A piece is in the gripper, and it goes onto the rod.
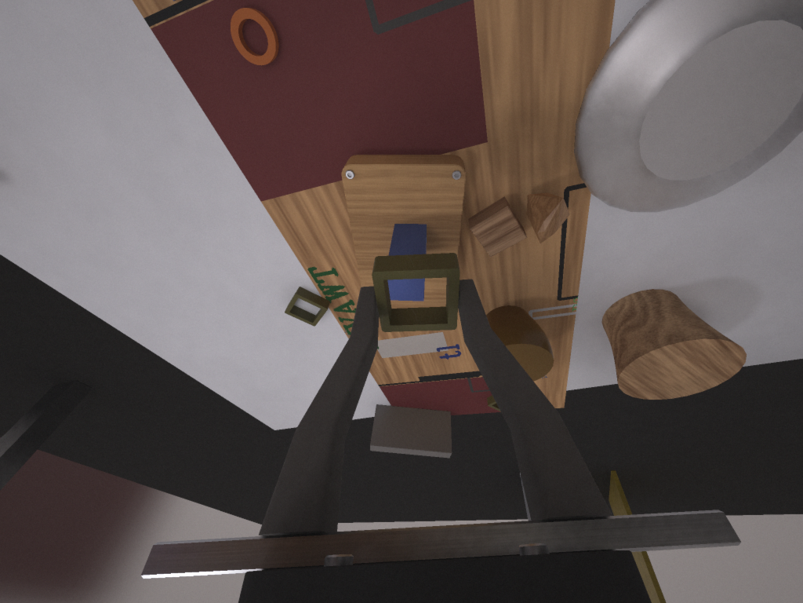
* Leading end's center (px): (417, 286)
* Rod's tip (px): (405, 287)
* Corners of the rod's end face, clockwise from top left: (385, 271), (424, 272), (423, 301), (388, 300)
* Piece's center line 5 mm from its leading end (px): (417, 294)
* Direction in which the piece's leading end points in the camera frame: [0.01, -0.66, 0.75]
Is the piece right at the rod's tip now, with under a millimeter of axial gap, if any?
No
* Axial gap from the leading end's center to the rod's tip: 37.2 mm
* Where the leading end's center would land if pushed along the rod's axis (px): (421, 235)
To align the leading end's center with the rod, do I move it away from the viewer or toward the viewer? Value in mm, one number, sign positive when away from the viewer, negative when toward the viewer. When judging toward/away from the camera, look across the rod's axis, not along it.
+34.0
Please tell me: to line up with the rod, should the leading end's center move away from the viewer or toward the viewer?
Away
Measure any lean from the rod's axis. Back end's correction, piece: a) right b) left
b
